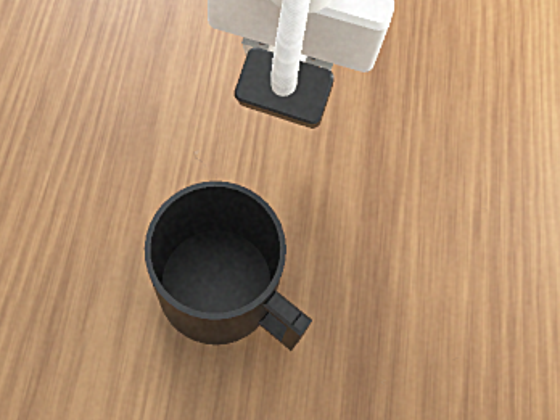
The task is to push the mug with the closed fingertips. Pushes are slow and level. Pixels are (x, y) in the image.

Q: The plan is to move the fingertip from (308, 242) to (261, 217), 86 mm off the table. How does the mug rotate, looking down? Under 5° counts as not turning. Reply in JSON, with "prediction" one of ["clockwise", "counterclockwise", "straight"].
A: {"prediction": "counterclockwise"}
